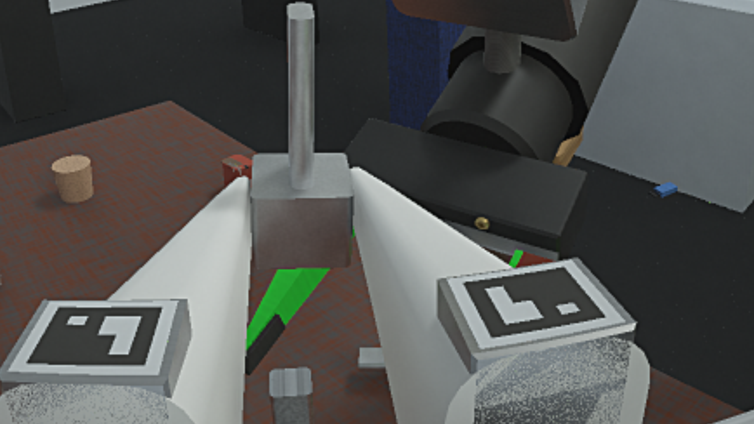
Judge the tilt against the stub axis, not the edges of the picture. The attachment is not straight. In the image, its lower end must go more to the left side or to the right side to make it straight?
right
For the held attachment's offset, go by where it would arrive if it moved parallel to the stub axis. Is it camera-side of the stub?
No.
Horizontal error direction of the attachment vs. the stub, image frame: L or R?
R
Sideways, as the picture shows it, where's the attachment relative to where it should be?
Too far right
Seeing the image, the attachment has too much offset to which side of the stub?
The right
